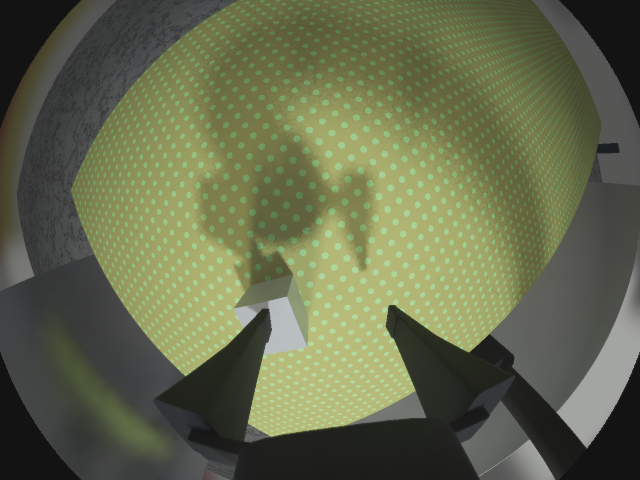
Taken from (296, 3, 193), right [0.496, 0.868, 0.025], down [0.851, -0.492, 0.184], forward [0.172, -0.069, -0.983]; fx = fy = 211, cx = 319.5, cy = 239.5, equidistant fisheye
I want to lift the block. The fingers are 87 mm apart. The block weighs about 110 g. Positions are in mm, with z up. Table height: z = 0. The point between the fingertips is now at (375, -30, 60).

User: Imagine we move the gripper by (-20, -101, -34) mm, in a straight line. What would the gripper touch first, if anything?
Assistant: The block
